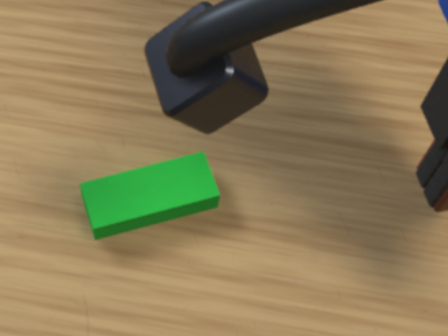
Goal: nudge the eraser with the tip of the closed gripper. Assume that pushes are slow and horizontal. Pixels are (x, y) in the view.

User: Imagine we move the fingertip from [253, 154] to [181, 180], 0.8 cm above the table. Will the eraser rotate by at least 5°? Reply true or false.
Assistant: false

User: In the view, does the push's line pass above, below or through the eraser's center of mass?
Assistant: Through it

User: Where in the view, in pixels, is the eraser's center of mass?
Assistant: [149, 195]

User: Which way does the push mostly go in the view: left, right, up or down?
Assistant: left
